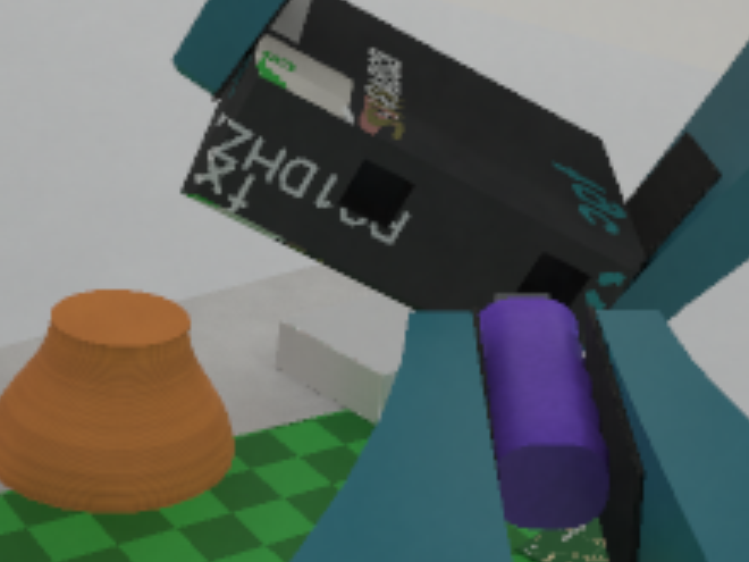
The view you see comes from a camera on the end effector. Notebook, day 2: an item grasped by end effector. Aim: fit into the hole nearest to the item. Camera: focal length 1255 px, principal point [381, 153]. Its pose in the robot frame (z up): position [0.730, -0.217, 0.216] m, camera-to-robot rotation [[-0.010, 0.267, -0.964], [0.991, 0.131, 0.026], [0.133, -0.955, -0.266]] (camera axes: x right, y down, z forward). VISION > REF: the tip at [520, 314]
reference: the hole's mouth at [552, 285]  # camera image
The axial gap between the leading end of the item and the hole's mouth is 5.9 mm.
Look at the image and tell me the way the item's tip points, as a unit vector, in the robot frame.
[-0.99, -0.01, 0.12]
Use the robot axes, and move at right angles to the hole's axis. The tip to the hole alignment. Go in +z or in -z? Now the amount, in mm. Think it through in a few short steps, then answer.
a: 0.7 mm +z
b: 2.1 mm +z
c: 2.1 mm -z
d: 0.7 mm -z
Move right ≈ 3.7 mm, along [0.04, 0.94, 0.33]
Move away from the camera ≈ 0.6 mm, along [-0.11, 0.33, -0.94]
z: 3.7 × 0.33 + 0.6 × -0.94 = 0.7 mm
Answer: a
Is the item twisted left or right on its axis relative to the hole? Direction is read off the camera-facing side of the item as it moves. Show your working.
Across its tip, its midline runs from [494, 314] to [547, 314]
Matched to the hole, that would run from [498, 302] to [543, 325]
So it's rolled about 30° left
Answer: left
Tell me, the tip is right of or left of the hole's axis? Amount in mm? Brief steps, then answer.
Tip at [520, 314], hole at [552, 285]
Gap along the axis ≈ 5.9 mm
Pushed straight in, it lands at [516, 286]
Its miss has a component of 35.4 px left
Scale that way ≈ 9.49 px/mm
Offset = 35.4 / 9.49 = 3.7 mm
Answer: left, 3.7 mm
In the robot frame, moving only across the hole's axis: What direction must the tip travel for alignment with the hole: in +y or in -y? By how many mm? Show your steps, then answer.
Move right ≈ 3.7 mm, along [0.04, 0.94, 0.33]
Move away from the camera ≈ 0.6 mm, along [-0.11, 0.33, -0.94]
y: 3.7 × 0.94 + 0.6 × 0.33 = 3.7 mm
Answer: +y, 3.7 mm
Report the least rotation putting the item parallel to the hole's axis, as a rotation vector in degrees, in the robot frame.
[0, 0, -1]
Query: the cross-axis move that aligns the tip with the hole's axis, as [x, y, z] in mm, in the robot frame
[0.1, 3.7, 0.6]
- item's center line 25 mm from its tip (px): [546, 465]
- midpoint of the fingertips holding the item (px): [530, 374]
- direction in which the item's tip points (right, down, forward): [0.02, -0.38, 0.92]
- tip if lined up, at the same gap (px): [558, 313]
